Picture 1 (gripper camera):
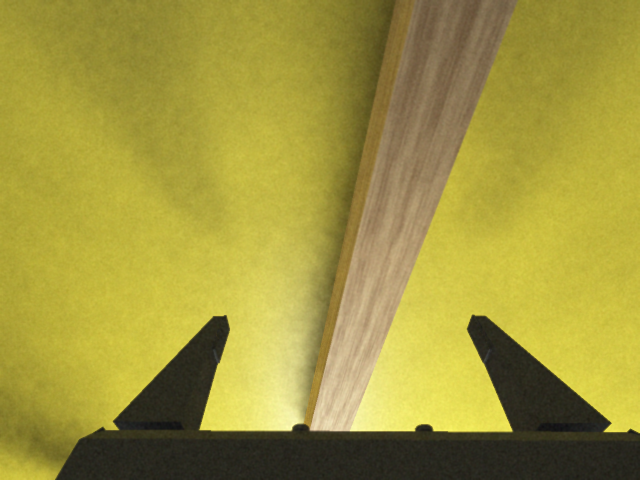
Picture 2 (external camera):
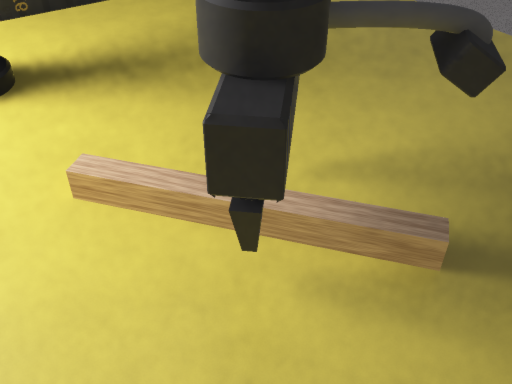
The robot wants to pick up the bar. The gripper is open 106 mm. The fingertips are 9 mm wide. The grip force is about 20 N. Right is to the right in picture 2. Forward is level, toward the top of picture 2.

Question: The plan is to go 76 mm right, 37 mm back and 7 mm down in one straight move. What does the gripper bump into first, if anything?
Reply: Nothing
